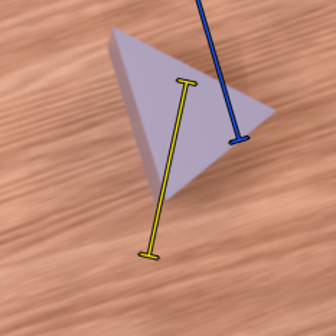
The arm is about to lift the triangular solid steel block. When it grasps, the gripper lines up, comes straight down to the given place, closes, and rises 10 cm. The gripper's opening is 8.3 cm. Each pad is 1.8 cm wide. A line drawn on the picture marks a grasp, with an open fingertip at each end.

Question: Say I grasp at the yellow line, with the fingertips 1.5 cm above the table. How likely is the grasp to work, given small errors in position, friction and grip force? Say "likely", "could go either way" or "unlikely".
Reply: unlikely
